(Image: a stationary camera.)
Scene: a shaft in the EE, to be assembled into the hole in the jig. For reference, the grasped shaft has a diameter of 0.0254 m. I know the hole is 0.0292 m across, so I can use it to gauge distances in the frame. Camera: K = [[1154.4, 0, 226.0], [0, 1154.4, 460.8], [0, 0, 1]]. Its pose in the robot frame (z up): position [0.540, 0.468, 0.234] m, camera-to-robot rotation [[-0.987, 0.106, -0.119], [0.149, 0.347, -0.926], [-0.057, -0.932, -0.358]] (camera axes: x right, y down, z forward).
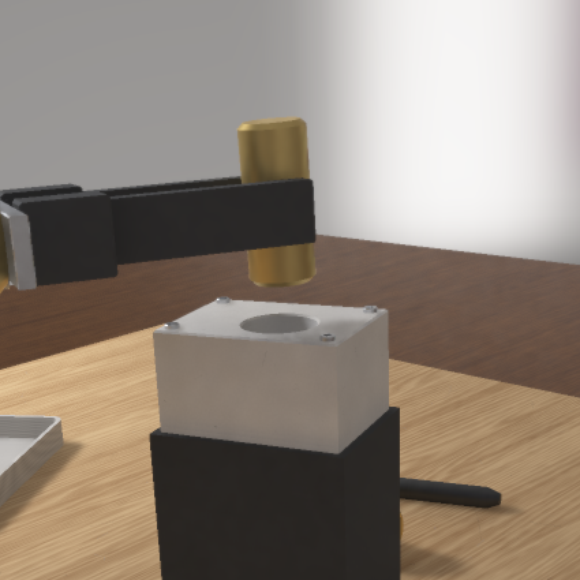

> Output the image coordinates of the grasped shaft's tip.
[282, 280]
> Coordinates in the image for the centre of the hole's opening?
[279, 323]
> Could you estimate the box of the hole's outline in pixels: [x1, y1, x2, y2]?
[241, 313, 317, 333]
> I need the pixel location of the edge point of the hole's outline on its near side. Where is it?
[280, 332]
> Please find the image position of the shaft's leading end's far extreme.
[282, 275]
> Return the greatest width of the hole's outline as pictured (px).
76
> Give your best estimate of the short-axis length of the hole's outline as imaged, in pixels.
19
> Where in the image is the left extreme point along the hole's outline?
[241, 324]
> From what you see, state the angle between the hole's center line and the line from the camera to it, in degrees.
75.7
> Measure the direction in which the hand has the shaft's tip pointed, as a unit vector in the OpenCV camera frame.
[0.09, 0.93, 0.36]
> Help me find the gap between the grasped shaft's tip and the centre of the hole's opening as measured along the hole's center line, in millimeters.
15.2
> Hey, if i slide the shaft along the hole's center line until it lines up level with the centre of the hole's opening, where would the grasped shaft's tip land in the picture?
[284, 319]
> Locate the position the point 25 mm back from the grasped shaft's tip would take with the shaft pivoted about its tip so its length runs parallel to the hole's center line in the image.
[280, 214]
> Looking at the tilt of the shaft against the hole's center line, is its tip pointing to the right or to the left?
right
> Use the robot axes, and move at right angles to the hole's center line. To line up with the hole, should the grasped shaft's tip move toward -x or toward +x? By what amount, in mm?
2.7 mm +x
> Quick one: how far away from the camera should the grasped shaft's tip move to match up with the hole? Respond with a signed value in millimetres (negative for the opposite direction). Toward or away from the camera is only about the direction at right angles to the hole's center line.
-4.8
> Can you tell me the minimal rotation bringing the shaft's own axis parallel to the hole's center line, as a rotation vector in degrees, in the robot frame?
[0, -2, 0]
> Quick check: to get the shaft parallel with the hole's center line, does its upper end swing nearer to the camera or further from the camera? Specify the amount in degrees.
0.0°
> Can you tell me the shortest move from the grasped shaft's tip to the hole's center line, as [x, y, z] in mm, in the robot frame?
[2.7, 4.3, 0.0]
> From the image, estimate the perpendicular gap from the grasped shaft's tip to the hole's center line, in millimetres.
5.1
